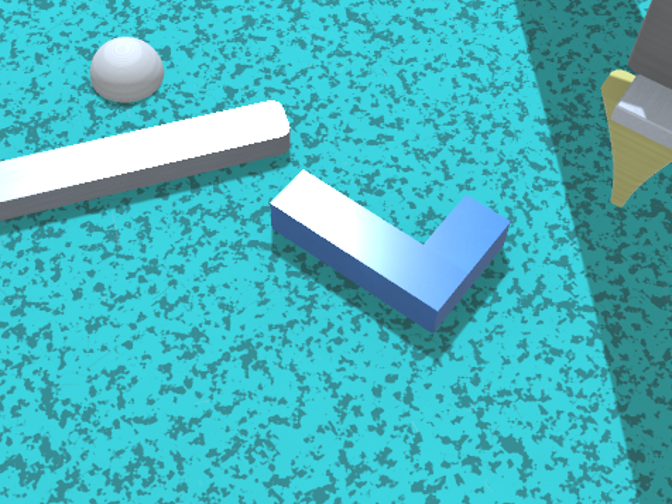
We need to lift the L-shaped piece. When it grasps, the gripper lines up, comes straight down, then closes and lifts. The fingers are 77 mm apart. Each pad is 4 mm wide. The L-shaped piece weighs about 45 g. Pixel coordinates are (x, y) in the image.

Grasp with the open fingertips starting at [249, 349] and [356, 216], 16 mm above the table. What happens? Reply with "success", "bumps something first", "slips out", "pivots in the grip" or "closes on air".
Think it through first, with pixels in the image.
Way in: a finger hits the L-shaped piece at [355, 207].
Answer: bumps something first
